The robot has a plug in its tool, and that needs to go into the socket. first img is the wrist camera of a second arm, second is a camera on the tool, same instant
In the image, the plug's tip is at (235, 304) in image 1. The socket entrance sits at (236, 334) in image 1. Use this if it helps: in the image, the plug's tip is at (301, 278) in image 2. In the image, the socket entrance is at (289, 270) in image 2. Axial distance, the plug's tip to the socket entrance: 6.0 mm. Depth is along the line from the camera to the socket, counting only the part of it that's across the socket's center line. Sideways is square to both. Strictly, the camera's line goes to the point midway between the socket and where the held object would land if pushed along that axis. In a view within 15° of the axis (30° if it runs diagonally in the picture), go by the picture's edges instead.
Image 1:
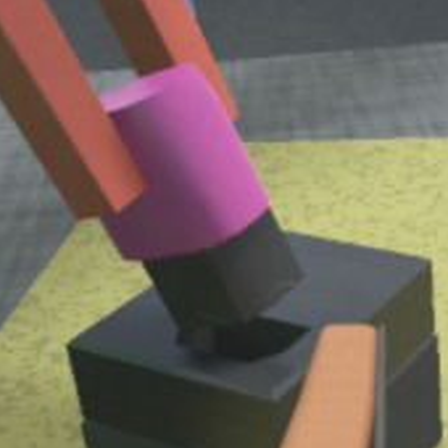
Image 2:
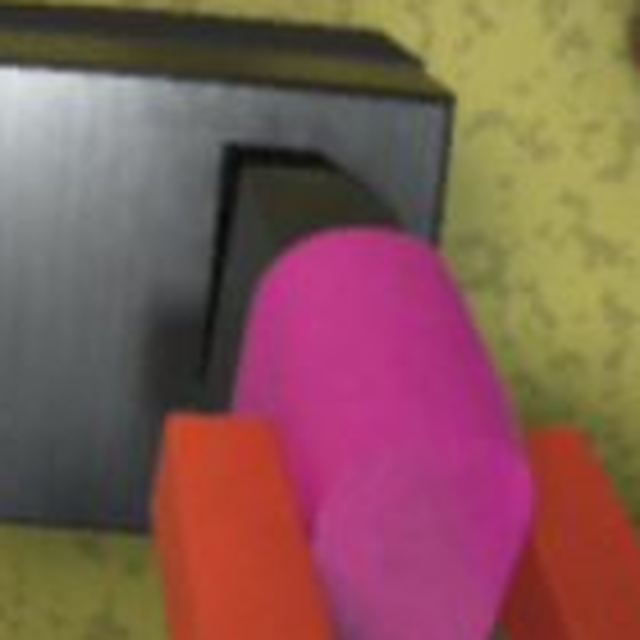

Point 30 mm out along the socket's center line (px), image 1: (211, 169)
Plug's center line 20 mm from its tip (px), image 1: (179, 200)
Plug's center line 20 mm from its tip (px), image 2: (351, 421)
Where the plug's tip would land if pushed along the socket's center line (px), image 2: (292, 261)
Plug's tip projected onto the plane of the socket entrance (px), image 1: (239, 335)
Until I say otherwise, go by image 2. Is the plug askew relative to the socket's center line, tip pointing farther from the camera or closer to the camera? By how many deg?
19.6° closer
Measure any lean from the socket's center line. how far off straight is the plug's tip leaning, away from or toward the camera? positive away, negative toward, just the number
-19.6°
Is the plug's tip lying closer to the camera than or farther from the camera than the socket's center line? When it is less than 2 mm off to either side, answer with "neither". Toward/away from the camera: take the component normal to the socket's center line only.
neither
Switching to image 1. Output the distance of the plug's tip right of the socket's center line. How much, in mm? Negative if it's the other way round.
+0.6
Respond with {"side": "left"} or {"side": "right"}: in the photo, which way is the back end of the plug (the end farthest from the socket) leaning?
{"side": "left"}
